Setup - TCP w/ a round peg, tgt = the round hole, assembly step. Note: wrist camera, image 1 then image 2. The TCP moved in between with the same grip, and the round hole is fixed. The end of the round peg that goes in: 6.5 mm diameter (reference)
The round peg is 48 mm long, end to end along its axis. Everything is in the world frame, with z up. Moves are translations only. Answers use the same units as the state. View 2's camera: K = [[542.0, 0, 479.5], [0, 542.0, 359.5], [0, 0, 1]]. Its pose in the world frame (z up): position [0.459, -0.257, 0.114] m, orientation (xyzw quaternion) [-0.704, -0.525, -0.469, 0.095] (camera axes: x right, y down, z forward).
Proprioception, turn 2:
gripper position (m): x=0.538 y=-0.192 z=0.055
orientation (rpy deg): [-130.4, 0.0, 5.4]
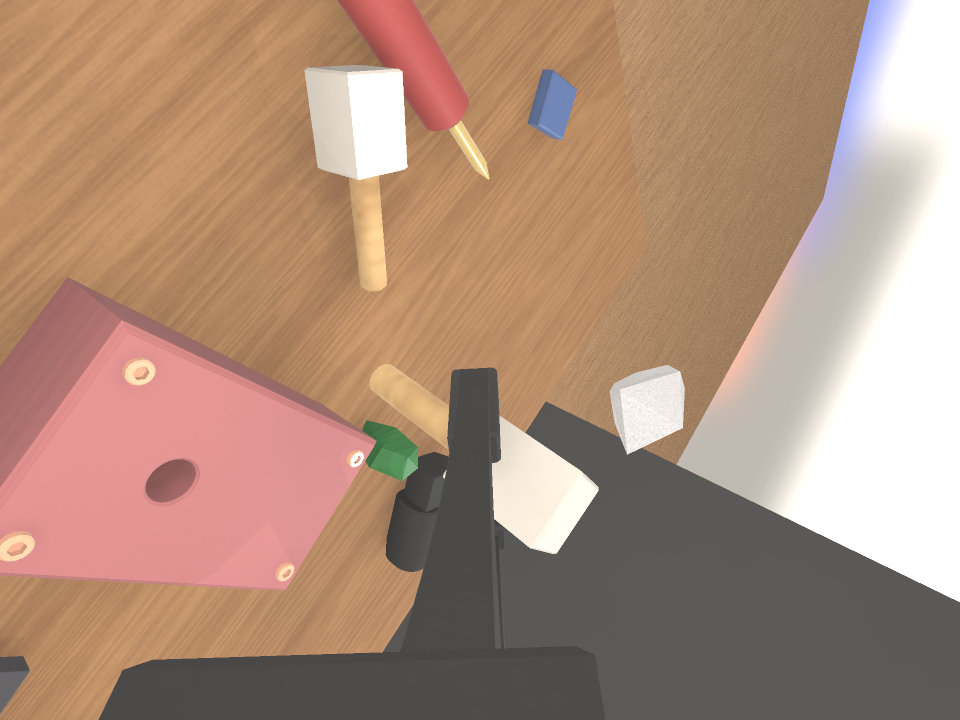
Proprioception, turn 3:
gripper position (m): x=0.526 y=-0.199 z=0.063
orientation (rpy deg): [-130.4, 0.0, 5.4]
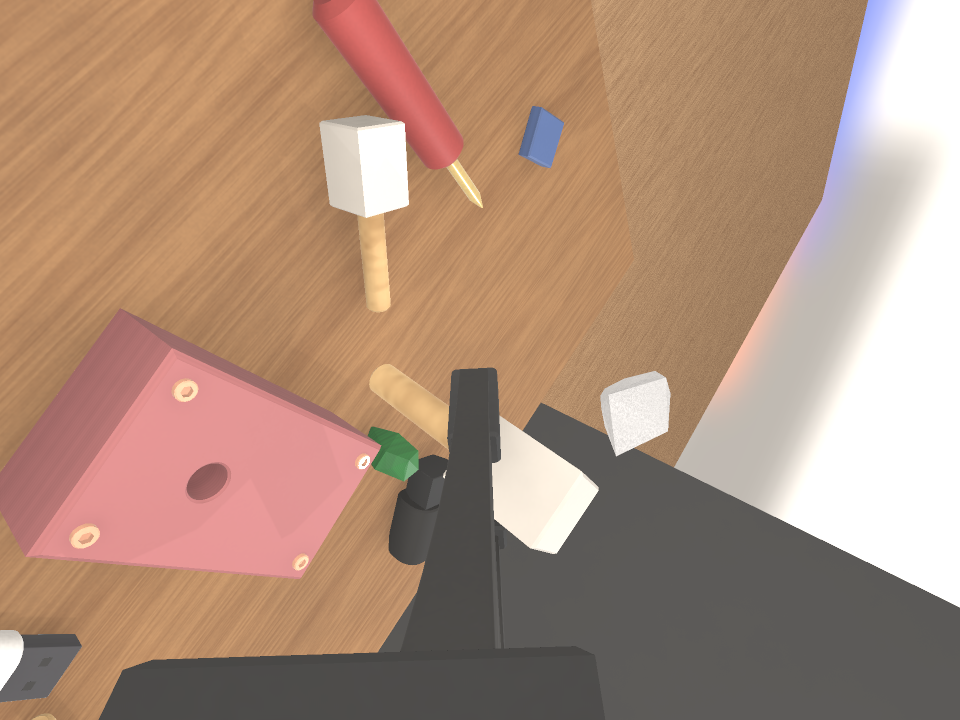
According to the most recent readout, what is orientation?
[-130.4, 0.0, 5.4]
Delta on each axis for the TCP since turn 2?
x=-0.012 y=-0.007 z=0.008
